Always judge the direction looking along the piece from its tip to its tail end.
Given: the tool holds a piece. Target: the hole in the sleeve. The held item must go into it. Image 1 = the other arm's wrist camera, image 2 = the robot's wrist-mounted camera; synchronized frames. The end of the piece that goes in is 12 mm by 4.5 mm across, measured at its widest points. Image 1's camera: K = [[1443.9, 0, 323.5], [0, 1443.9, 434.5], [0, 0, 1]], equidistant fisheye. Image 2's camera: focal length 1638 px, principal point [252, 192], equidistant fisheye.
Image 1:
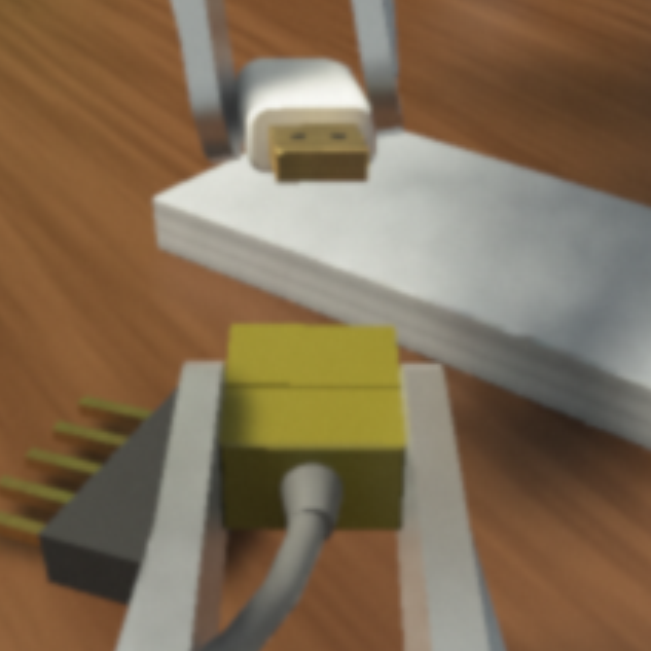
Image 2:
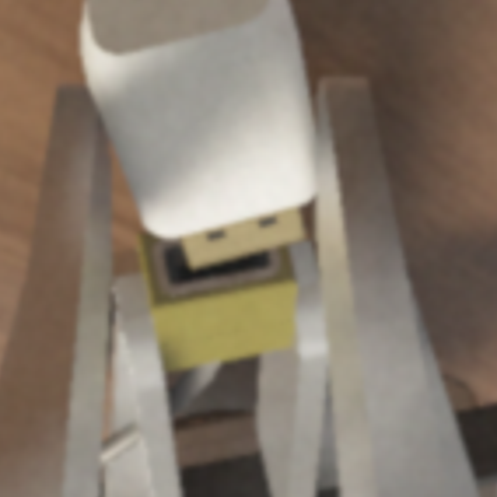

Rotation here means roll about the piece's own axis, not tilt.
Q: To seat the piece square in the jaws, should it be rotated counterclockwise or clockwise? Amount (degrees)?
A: 11° counterclockwise
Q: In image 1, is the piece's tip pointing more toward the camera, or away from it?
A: toward
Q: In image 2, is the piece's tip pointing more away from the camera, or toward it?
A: away
